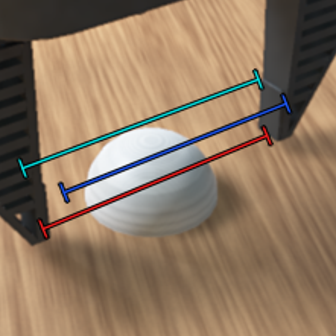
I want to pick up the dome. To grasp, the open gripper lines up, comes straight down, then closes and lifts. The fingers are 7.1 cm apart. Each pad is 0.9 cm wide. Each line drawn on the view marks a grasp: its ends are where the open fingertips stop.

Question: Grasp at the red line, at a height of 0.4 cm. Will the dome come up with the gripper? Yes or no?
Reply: Yes
